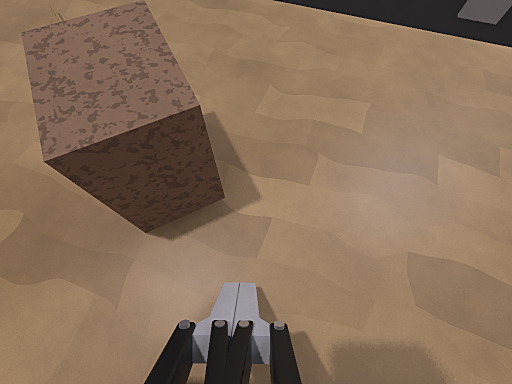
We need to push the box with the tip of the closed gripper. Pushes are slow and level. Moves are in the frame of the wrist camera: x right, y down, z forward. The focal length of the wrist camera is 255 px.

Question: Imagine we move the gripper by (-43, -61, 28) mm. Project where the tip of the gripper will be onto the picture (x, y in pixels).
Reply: (182, 193)

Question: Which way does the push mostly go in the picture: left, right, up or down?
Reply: up

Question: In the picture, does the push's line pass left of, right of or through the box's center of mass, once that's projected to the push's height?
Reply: Through it

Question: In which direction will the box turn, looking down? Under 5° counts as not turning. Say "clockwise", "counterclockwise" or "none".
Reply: none

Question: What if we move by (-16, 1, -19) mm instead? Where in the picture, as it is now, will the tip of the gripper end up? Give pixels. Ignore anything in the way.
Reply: (207, 308)

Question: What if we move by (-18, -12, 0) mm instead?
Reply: (210, 272)
